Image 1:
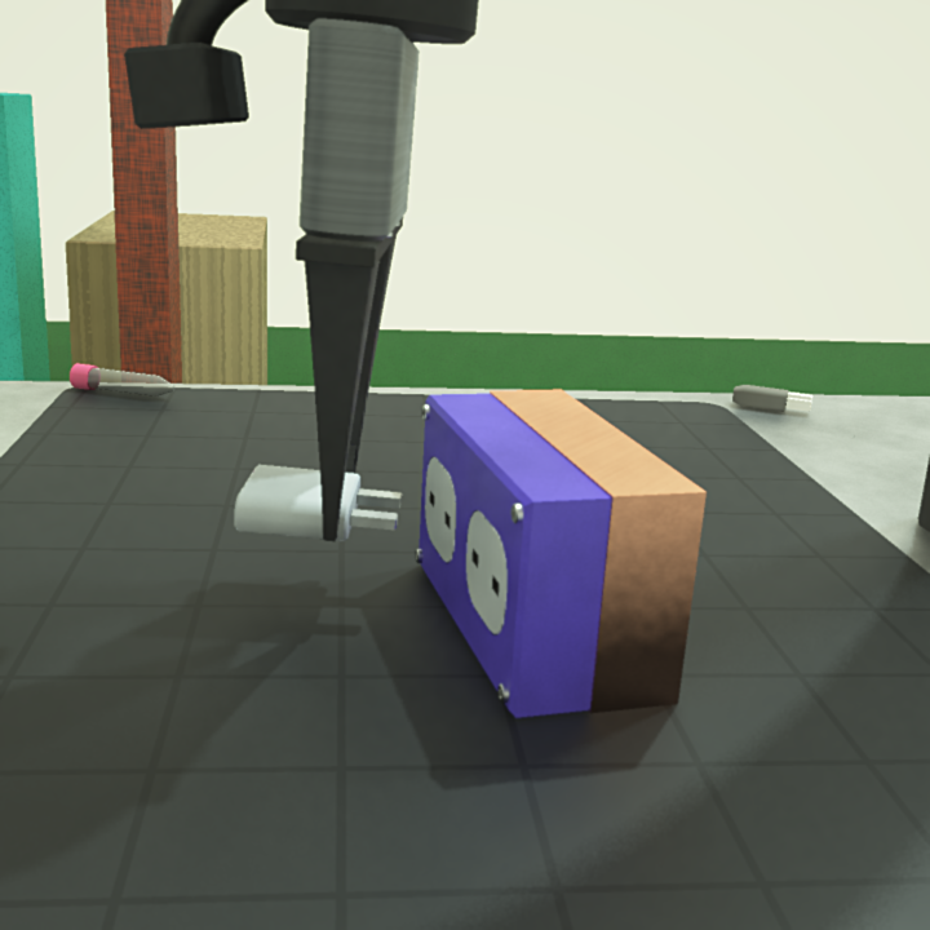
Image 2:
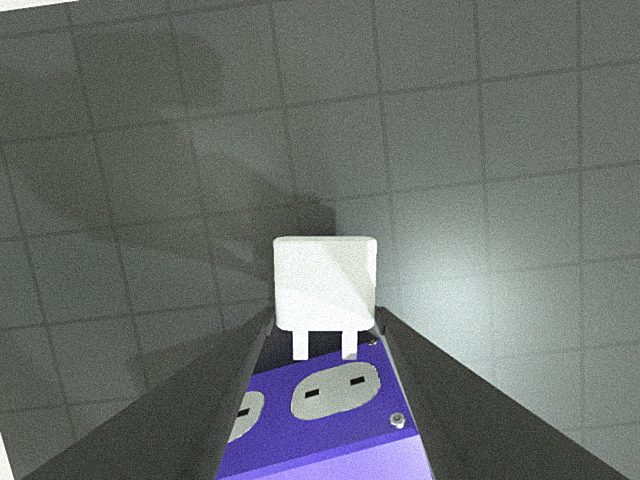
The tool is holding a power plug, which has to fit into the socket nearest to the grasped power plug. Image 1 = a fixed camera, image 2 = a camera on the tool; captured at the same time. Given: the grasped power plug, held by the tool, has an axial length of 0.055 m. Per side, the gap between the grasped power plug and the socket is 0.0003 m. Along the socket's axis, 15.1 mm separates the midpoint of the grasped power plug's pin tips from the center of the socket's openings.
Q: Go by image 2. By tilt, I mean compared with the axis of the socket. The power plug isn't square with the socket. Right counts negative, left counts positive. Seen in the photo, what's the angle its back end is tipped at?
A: -16°
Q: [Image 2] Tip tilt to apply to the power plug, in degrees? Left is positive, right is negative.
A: -16°
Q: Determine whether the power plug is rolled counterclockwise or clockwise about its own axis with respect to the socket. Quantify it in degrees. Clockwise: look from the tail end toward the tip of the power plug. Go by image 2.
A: 0 deg
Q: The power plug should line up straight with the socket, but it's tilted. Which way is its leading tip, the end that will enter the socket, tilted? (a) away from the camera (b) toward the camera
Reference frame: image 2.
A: a
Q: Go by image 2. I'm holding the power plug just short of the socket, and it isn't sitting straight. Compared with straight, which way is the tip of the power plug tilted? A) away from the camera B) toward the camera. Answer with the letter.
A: A
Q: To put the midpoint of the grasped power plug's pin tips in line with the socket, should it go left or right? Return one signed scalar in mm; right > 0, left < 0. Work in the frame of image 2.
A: 0
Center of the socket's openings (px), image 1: [439, 509]
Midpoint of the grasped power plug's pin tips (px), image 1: [399, 511]
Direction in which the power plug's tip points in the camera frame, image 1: [1.00, 0.10, 0.02]
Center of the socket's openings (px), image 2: [334, 387]
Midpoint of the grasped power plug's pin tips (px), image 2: [325, 357]
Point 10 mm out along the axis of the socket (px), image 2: [328, 367]
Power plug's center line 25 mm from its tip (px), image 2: [325, 306]
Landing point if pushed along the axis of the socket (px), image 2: [334, 387]
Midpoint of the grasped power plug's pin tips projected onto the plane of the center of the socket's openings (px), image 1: [439, 509]
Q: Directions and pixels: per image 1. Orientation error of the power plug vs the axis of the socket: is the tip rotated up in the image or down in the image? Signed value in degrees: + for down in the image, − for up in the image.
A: 8
